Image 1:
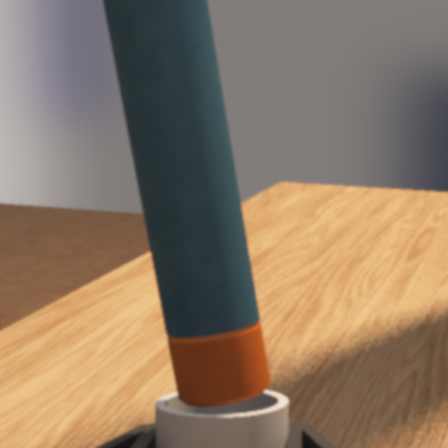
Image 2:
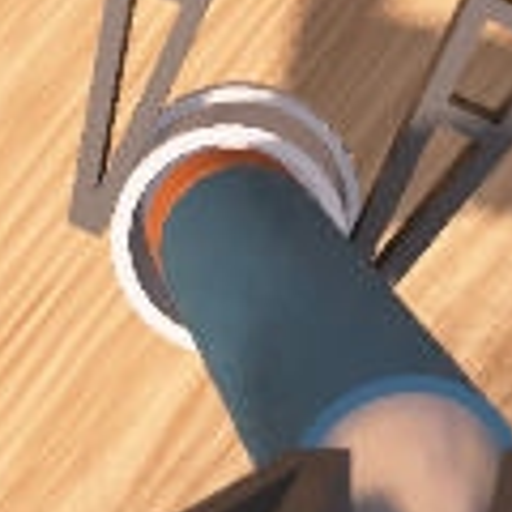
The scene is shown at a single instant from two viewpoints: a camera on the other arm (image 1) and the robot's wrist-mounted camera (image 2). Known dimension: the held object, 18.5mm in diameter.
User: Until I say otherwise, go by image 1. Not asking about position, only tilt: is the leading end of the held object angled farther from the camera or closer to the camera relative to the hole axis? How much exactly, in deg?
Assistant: 3 degrees farther
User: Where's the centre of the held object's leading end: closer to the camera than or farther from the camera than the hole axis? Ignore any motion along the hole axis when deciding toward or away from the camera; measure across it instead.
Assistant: Closer
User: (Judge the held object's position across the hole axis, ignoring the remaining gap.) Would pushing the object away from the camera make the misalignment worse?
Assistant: No
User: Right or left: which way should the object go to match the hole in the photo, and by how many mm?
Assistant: Left, 0.7 mm
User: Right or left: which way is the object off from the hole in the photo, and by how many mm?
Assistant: Right, 0.7 mm
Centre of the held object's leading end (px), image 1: (225, 393)
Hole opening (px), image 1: (222, 401)
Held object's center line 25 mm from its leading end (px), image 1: (203, 270)
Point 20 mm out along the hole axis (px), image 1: (220, 302)
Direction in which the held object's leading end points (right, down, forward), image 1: [0.15, 0.96, 0.22]
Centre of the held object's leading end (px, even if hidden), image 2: (229, 226)
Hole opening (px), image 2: (230, 241)
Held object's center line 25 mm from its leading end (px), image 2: (257, 268)
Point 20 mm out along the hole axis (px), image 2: (221, 275)
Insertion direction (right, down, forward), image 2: [-0.10, -0.18, 0.98]
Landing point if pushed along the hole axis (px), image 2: (230, 223)
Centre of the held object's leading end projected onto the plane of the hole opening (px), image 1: (225, 403)
